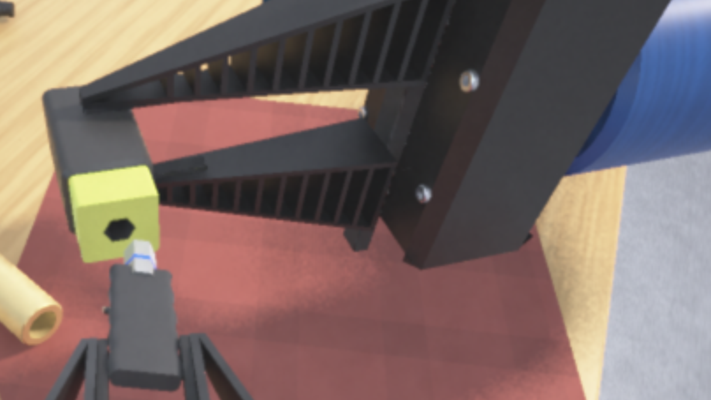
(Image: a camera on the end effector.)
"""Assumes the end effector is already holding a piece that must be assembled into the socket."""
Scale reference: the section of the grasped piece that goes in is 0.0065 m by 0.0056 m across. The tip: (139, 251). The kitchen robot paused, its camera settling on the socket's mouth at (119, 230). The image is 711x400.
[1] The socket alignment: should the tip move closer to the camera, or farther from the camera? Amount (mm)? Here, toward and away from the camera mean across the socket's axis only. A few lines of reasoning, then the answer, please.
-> Tip at (139, 251), socket at (119, 230)
Gap along the axis ≈ 11.1 mm
Pushed straight in, it lands at (128, 216)
Its miss has a component of 10.2 px closer to the camera
Scale that way ≈ 3.4 px/mm
Offset = 10.2 / 3.4 = 3.0 mm
Answer: Farther, 3.0 mm
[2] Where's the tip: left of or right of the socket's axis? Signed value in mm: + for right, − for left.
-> 2.7
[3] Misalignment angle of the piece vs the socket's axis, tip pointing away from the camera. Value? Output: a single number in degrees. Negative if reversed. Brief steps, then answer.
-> If it were straight, the piece would be seen about 46° from end-on
It's seen about 31° from end-on
Its back end leans 46 - 31 = 15° closer to the camera, so its tip points farther from the camera
Answer: 15
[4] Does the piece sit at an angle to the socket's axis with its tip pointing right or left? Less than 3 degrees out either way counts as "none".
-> Right
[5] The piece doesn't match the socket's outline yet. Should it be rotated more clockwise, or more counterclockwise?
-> It should be rotated more counterclockwise.
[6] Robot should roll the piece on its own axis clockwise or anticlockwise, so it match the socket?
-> anticlockwise
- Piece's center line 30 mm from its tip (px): (144, 342)
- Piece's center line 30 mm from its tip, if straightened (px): (176, 365)
